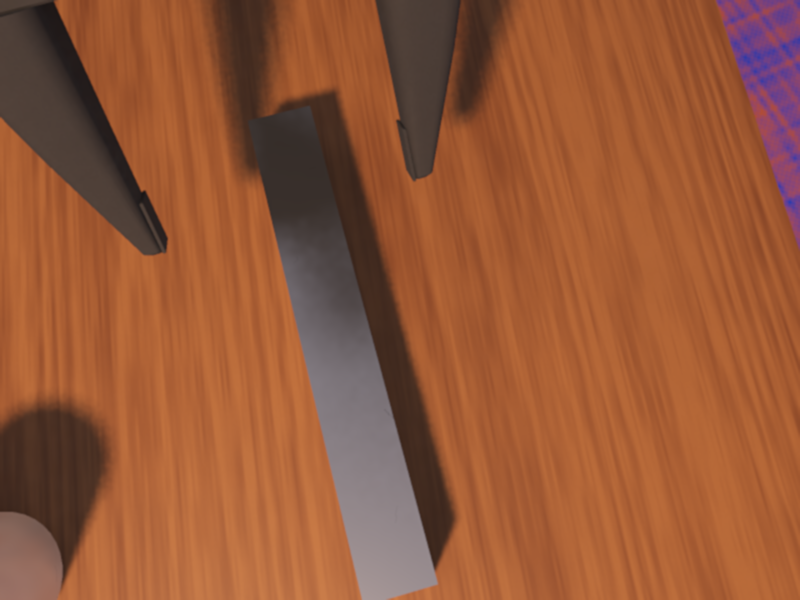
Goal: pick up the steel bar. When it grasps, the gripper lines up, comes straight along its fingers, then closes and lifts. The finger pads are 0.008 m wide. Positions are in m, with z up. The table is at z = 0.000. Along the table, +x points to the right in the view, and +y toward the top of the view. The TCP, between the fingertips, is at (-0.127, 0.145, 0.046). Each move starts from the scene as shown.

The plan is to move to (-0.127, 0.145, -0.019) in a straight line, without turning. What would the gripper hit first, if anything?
The table

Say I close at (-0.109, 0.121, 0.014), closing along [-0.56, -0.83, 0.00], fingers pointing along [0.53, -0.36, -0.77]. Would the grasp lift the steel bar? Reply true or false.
false

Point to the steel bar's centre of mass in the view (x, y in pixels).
(337, 337)

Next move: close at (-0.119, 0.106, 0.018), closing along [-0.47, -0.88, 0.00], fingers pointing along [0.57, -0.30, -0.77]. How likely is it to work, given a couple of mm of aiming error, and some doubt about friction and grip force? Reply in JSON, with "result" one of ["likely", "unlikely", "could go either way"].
{"result": "unlikely"}

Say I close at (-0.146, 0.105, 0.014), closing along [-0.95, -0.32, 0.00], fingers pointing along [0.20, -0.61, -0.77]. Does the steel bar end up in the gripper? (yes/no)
no

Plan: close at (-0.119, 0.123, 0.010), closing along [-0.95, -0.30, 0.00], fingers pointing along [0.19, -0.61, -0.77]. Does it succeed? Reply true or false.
true

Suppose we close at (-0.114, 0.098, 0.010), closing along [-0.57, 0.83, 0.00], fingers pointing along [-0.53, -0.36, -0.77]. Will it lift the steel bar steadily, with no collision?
No.

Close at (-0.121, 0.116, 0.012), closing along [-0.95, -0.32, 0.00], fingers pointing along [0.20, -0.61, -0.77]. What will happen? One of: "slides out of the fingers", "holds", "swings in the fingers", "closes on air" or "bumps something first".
holds

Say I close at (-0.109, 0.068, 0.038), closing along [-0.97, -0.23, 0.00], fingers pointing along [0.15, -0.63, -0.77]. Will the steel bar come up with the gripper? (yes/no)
no

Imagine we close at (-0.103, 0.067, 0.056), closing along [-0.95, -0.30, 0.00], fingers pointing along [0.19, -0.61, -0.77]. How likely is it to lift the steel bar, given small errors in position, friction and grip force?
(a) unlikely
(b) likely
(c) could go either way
a
